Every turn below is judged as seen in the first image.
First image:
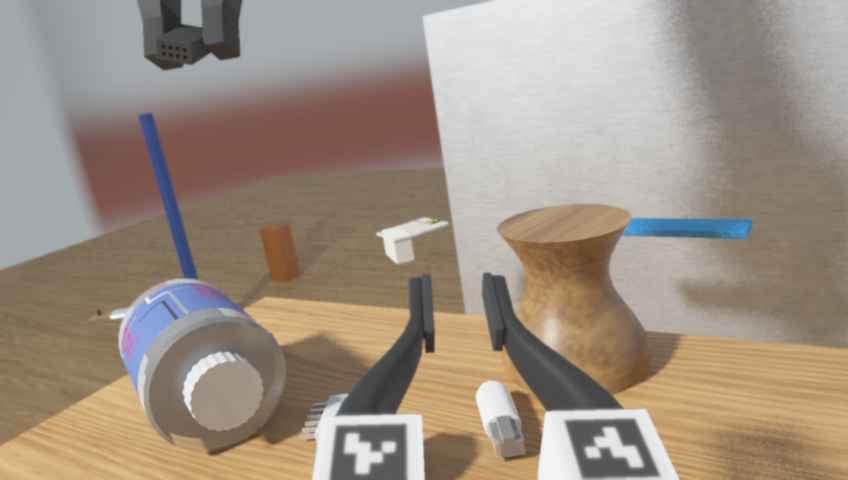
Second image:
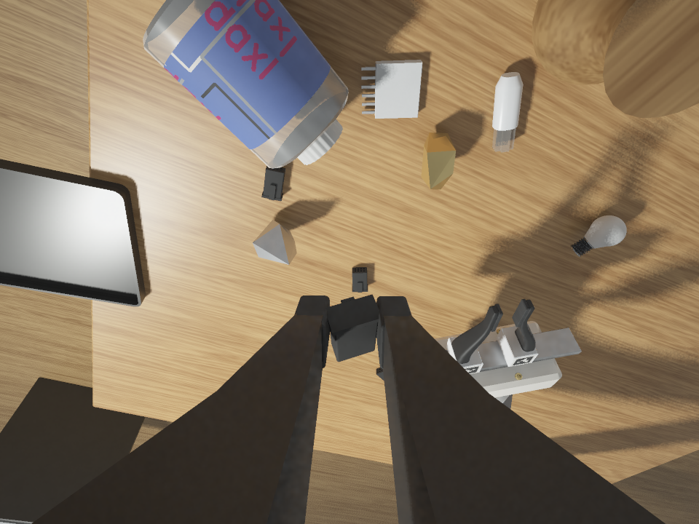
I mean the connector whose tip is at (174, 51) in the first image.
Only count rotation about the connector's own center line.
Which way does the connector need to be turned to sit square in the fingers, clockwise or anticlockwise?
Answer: anticlockwise
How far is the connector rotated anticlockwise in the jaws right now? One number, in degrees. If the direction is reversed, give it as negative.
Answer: -19
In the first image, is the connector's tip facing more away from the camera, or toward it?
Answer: toward
